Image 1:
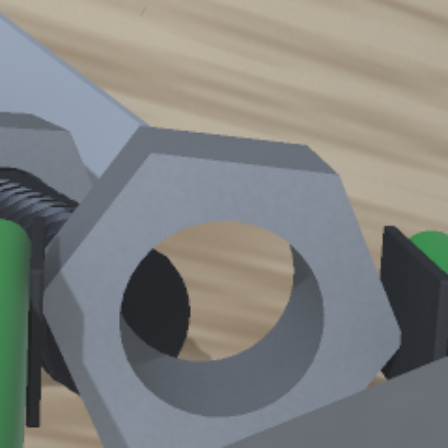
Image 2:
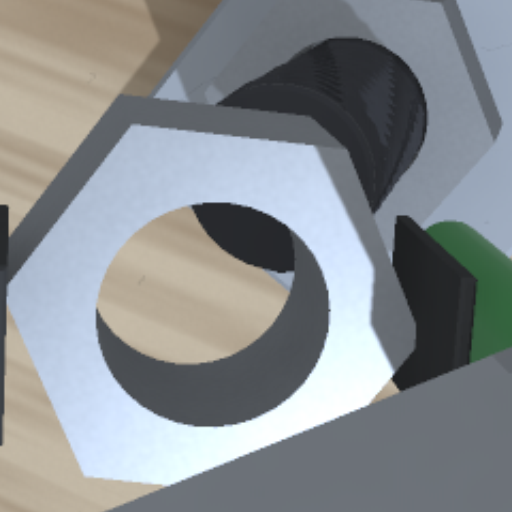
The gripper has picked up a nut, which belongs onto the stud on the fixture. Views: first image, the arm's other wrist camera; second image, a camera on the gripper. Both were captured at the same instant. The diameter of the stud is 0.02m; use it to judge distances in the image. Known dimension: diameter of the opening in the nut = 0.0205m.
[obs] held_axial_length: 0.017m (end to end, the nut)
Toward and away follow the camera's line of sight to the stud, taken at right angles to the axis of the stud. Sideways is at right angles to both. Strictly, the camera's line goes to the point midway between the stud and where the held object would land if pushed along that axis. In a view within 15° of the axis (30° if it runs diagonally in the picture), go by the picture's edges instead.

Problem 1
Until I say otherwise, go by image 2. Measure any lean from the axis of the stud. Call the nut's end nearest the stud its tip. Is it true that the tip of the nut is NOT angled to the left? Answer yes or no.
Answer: no
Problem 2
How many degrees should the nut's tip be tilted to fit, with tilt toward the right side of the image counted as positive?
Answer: 20.9°
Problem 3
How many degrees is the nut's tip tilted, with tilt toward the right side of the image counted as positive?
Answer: -20.9°
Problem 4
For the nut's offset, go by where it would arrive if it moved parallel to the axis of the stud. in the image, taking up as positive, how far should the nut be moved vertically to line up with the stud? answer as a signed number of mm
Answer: +7.5 mm
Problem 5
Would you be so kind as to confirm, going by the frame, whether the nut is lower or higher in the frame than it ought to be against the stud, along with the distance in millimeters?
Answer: Lower, 7.5 mm
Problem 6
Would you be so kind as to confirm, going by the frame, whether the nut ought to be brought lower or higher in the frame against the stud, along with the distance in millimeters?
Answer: Higher, 7.5 mm
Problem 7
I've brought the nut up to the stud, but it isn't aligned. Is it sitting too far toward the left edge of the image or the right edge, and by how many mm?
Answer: The left edge, 6.7 mm
